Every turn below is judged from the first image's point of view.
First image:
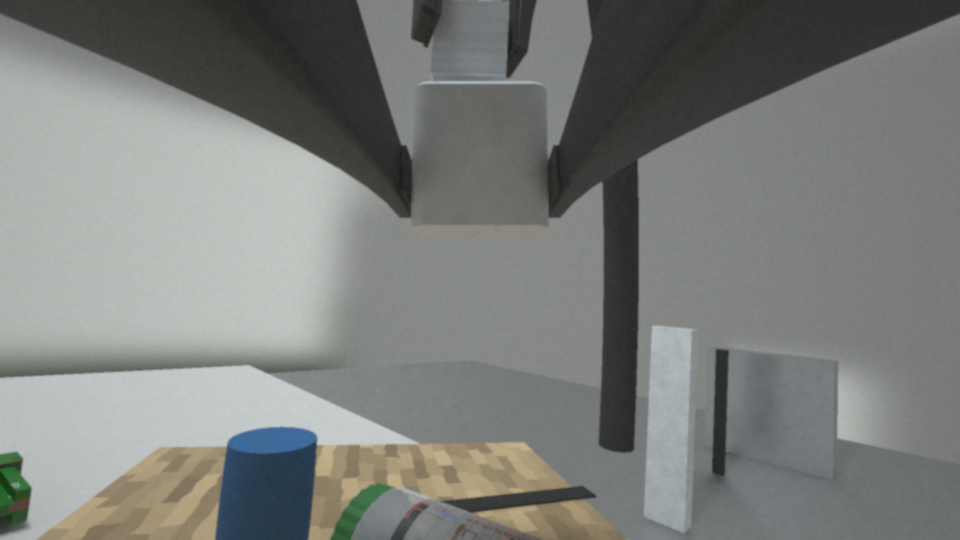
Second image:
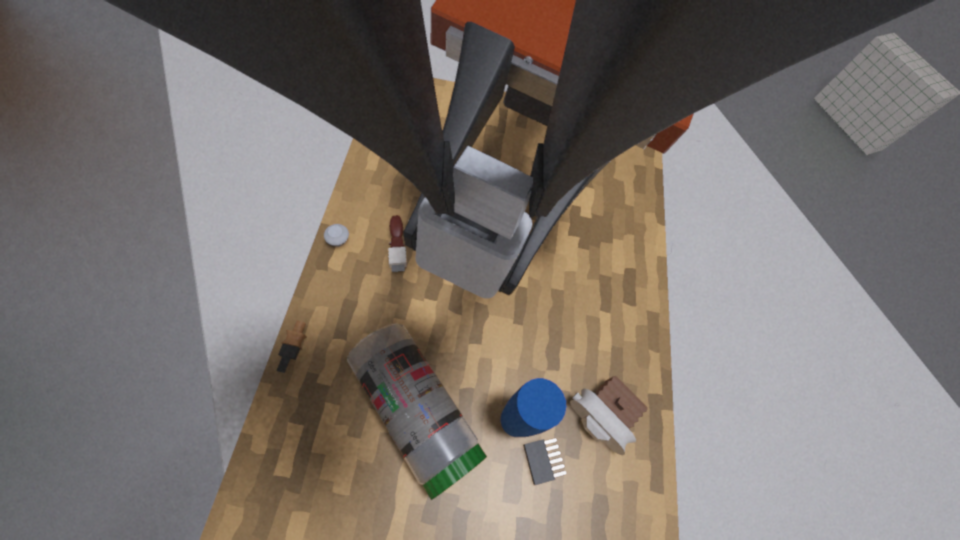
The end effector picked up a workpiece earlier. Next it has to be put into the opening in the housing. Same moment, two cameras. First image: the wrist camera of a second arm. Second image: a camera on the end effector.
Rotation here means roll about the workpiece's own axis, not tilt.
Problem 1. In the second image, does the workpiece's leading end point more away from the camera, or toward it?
Away

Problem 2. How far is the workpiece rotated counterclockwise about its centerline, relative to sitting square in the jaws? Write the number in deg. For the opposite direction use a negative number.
+25

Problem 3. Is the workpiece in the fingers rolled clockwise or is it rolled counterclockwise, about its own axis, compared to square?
Counterclockwise
